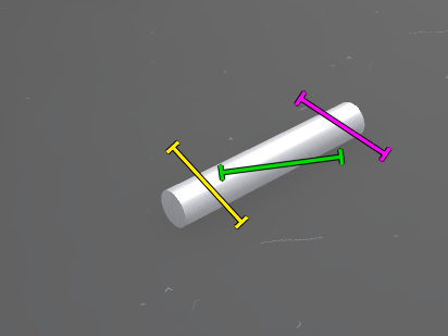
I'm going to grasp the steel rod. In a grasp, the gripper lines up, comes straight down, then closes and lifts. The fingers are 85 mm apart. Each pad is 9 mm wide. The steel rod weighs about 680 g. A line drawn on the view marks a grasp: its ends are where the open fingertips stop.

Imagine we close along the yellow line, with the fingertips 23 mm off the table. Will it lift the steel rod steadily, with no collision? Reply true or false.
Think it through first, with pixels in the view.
Open fingertips: (172, 147) and (241, 222)
Way in: clear.
The fingers overlap it by 3 mm from their tips.
They meet a corner or a slope.
That's too steep for friction to hold.
Answer: false
